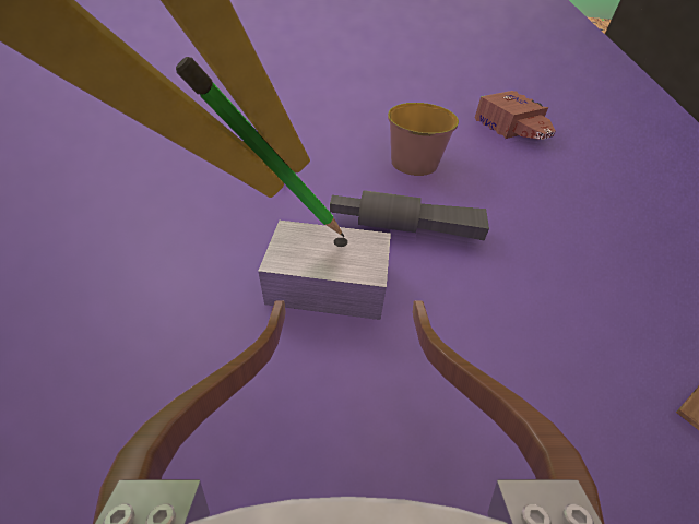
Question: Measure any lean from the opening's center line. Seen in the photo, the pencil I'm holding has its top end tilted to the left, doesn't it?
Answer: Yes
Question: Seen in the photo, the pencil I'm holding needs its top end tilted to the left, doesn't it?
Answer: No
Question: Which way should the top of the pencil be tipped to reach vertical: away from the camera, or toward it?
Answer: away
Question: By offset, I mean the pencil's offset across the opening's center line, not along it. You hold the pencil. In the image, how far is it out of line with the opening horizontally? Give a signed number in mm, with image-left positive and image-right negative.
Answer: -1.6 mm
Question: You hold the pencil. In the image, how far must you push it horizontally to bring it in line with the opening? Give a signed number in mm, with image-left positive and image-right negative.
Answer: +1.6 mm
